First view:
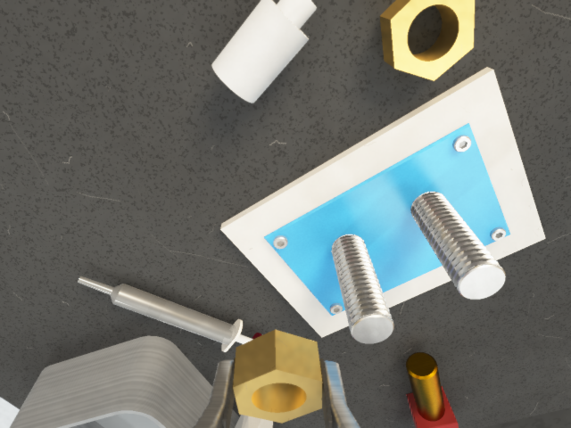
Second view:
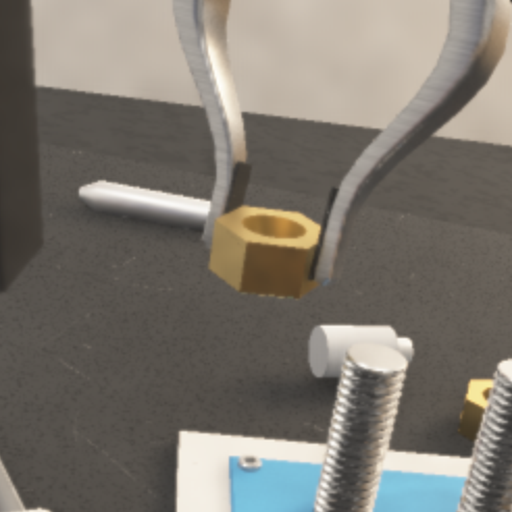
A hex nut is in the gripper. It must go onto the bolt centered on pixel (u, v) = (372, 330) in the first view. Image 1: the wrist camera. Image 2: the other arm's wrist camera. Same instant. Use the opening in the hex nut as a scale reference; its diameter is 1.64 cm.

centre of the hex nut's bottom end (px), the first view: (278, 357)
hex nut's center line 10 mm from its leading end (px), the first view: (278, 386)
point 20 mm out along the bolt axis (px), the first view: (388, 383)
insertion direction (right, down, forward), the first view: [-0.04, -0.54, 0.84]
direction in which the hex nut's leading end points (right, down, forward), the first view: [-0.04, -0.56, 0.82]
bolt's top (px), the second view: (376, 355)
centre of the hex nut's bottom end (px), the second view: (266, 276)
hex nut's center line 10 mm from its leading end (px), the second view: (272, 239)
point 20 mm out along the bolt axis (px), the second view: (393, 281)
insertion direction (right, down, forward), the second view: [-0.18, 0.90, 0.41]
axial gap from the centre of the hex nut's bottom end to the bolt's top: 1.0 cm
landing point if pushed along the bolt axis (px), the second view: (260, 311)
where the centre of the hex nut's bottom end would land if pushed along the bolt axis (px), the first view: (277, 332)

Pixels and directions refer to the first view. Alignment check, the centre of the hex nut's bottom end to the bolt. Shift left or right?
right

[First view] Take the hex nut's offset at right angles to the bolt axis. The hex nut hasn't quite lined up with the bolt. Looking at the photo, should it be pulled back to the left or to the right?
It should be pulled back to the right.

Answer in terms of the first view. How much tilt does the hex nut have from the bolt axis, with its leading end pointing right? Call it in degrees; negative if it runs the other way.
0

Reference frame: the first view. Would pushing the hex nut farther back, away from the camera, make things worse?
No

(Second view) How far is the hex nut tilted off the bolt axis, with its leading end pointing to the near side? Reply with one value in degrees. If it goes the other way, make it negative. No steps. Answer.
-1
